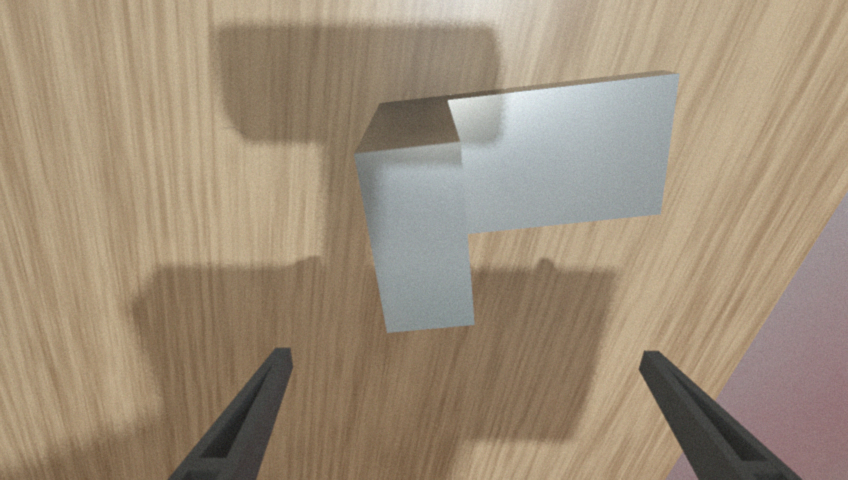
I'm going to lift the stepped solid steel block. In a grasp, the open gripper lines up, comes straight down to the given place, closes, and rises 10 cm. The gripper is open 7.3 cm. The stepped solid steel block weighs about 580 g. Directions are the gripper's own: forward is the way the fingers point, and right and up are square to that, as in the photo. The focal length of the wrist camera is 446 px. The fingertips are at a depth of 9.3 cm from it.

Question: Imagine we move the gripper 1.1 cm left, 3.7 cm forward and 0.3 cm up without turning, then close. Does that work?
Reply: Yes.

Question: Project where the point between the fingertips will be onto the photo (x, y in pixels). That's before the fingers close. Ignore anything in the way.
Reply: (417, 257)

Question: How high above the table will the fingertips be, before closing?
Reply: 3.0 cm

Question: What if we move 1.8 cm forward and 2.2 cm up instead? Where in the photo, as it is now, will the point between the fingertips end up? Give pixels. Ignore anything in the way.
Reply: (465, 226)

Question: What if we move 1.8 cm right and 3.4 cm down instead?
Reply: (532, 468)

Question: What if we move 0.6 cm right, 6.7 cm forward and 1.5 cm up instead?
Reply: (468, 184)

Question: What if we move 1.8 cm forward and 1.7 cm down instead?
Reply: (457, 361)

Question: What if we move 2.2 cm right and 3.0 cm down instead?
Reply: (552, 456)

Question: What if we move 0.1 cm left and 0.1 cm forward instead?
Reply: (463, 356)

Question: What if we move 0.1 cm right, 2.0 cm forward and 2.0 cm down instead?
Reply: (460, 365)

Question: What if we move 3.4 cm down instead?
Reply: (459, 468)
